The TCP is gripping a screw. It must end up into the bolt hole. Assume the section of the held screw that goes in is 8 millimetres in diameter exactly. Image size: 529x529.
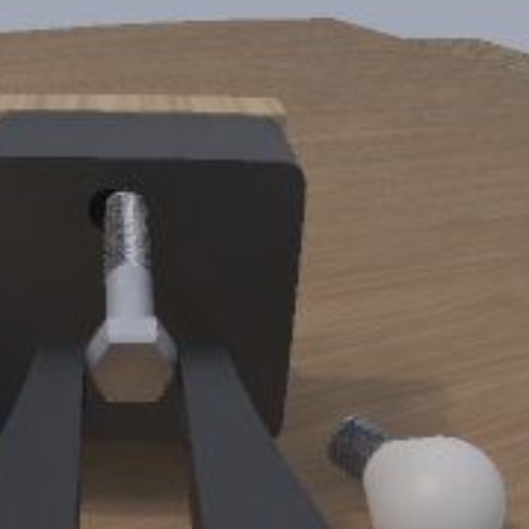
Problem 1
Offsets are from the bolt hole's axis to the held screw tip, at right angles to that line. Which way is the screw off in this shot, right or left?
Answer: It's off to the right.
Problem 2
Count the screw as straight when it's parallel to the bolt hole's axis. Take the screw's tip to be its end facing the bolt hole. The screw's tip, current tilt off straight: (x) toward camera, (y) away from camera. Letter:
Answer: x
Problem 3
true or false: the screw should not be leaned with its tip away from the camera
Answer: false
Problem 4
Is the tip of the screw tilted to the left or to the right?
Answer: The tip is tilted to the left.
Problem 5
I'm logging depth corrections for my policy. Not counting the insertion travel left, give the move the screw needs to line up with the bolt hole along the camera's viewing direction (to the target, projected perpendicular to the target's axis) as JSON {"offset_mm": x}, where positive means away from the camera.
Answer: {"offset_mm": 1.6}
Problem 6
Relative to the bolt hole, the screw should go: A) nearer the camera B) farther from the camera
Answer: B
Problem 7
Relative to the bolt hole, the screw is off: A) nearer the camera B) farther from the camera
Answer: A
